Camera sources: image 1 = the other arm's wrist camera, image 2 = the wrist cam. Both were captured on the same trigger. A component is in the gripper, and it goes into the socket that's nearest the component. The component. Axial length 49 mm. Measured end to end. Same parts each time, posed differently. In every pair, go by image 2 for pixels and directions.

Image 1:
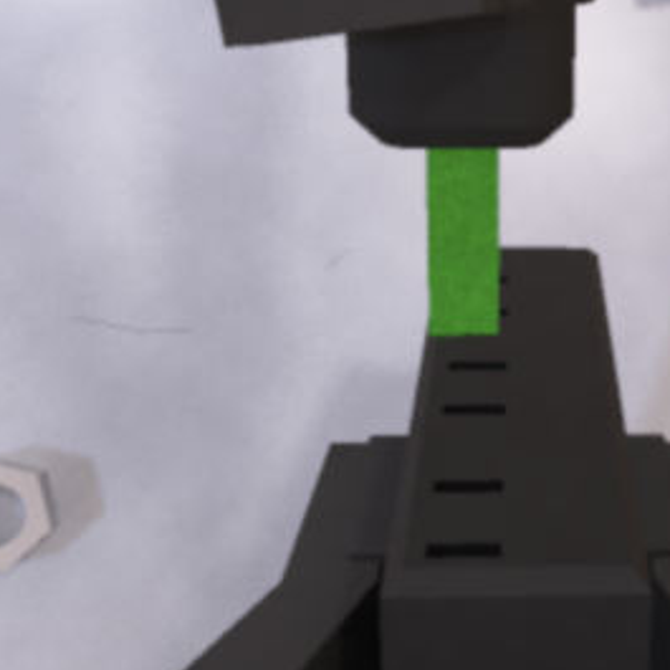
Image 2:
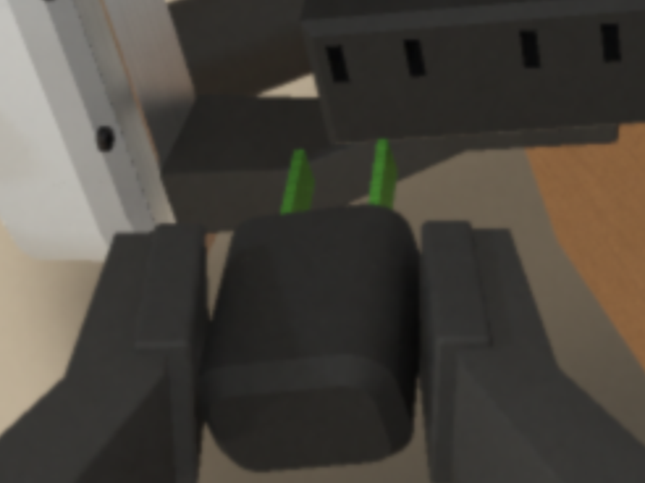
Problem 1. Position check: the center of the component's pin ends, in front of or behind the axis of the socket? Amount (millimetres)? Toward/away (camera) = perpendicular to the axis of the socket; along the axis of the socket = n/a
0 mm

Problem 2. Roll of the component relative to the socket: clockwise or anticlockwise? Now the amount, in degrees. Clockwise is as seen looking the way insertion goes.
4° anticlockwise

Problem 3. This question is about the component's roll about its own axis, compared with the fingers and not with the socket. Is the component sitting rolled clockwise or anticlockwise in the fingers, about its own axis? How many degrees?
16° anticlockwise
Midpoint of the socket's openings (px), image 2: (376,61)
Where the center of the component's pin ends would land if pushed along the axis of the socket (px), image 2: (364,61)

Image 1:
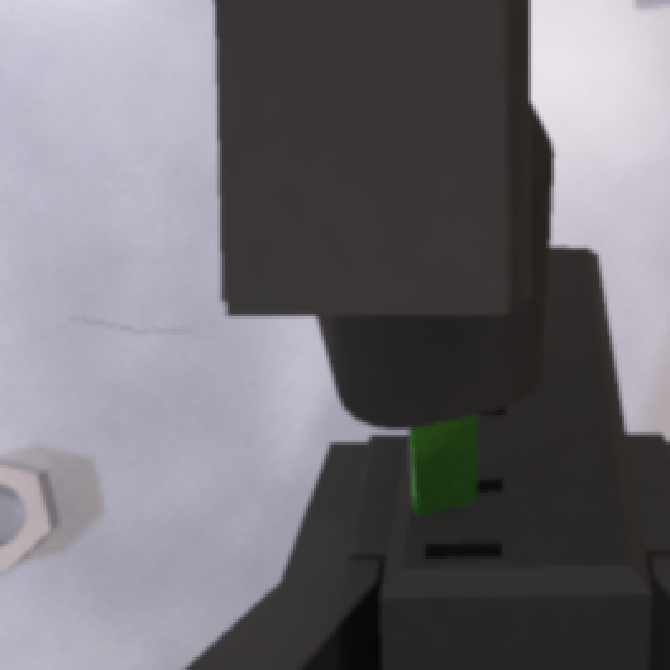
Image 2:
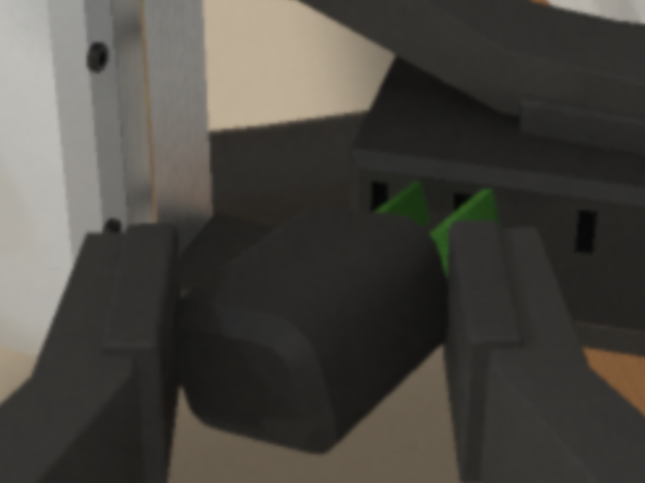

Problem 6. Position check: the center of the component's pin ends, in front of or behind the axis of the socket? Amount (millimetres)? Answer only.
5 mm in front

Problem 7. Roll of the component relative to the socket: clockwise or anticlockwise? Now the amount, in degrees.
17° anticlockwise

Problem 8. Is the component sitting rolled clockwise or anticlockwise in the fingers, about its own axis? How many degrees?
18° anticlockwise
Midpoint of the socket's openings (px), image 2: (420,208)
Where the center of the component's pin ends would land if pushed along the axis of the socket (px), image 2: (461,191)
